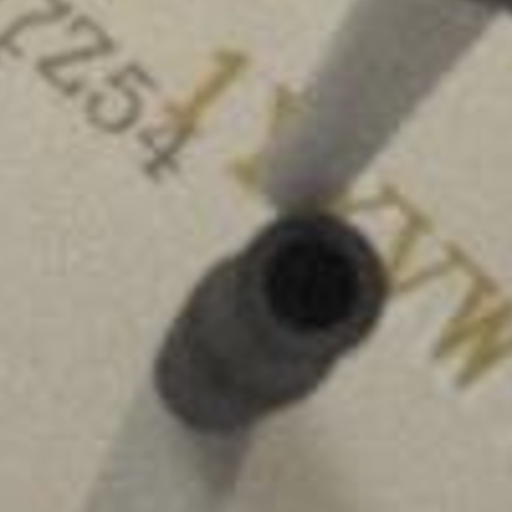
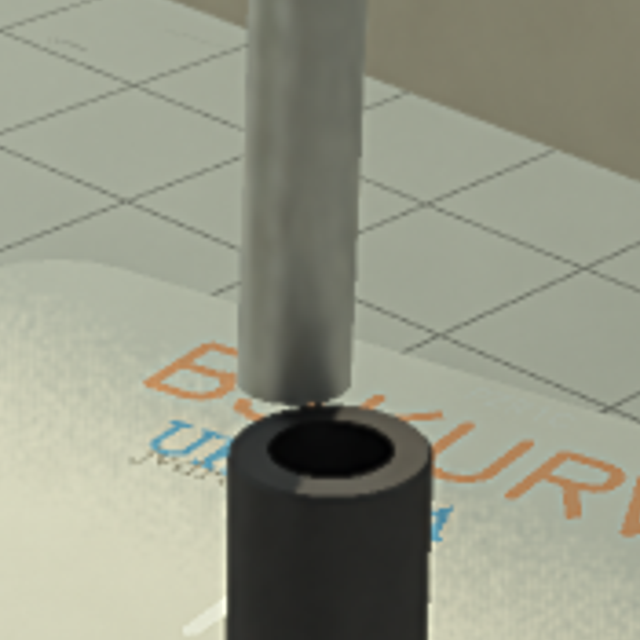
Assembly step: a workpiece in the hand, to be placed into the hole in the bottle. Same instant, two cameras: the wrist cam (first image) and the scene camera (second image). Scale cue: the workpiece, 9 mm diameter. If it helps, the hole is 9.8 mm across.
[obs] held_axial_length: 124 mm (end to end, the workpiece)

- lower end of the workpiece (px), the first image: (300, 176)
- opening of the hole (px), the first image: (311, 285)
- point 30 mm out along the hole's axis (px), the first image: (359, 243)
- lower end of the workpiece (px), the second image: (293, 381)
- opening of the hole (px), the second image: (331, 449)
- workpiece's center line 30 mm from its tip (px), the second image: (307, 27)
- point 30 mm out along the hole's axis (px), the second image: (339, 92)
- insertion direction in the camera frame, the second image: [-0.09, 0.91, 0.41]
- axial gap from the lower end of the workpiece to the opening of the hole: 0.3 mm
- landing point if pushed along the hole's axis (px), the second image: (293, 385)
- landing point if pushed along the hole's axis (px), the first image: (300, 177)
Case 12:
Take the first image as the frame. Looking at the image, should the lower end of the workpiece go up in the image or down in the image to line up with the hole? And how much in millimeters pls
down, 11.1 mm
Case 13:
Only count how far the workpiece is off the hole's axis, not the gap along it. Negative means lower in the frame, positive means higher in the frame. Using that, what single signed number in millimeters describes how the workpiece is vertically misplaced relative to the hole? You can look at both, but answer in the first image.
+11.1 mm
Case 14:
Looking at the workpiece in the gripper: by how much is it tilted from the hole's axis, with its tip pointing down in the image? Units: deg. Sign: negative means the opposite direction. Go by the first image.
2
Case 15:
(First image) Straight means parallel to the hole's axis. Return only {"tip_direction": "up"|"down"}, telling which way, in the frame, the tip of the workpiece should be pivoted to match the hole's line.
{"tip_direction": "up"}
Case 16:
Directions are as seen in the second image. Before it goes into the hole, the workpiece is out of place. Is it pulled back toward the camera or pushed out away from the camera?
Pushed out
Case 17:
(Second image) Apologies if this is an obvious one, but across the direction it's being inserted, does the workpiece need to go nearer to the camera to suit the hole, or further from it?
nearer
